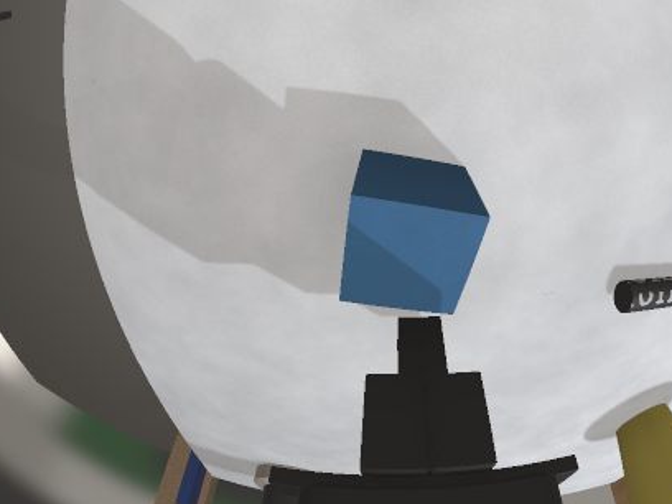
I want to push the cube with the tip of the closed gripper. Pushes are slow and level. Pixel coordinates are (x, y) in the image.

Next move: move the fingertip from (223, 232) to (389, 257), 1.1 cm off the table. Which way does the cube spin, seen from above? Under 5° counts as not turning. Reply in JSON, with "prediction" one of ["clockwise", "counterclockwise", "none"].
{"prediction": "counterclockwise"}

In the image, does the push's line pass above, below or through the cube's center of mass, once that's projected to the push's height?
Below it

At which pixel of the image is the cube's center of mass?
(406, 228)
